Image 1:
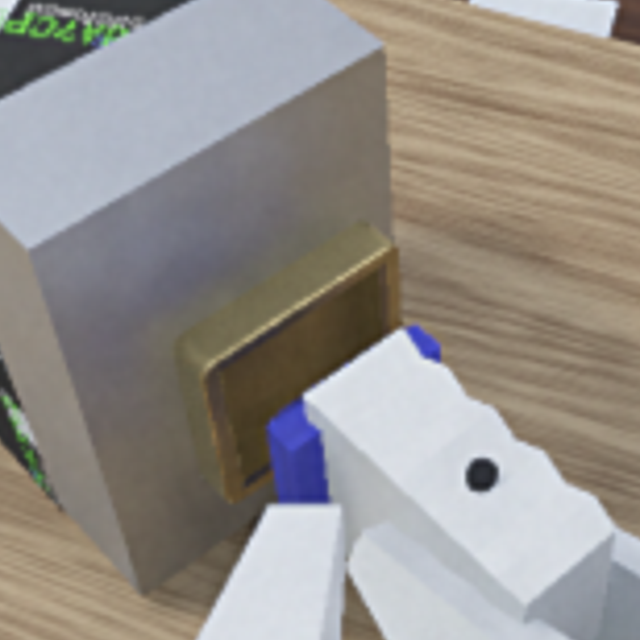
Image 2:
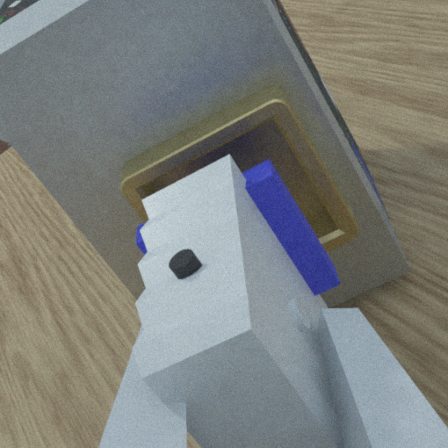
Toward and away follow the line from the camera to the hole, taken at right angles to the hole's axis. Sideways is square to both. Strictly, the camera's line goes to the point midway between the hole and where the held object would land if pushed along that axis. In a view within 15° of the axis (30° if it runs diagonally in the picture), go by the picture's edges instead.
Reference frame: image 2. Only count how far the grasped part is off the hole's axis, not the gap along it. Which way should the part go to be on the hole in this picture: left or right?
right

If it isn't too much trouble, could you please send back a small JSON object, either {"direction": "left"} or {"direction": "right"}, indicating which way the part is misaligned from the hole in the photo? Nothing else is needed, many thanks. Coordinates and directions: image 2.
{"direction": "left"}

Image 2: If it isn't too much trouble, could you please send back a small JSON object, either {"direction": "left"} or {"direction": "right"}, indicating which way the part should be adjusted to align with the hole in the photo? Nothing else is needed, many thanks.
{"direction": "right"}

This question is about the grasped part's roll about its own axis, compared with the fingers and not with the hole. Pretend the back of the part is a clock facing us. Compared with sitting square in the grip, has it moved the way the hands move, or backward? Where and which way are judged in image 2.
It has moved backward, 31°.

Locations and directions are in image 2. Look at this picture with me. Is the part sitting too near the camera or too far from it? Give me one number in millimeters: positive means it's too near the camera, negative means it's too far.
-1.0 mm
